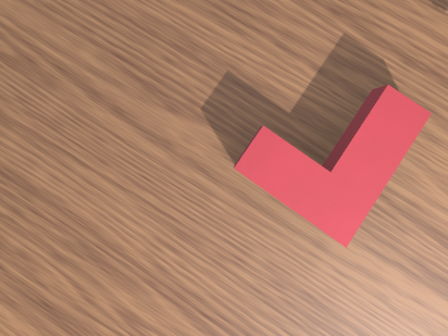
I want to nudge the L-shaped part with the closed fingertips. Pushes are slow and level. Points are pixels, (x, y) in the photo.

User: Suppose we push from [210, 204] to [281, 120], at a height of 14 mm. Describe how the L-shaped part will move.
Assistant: It slides, and turns clockwise by about 35° (seen from above).
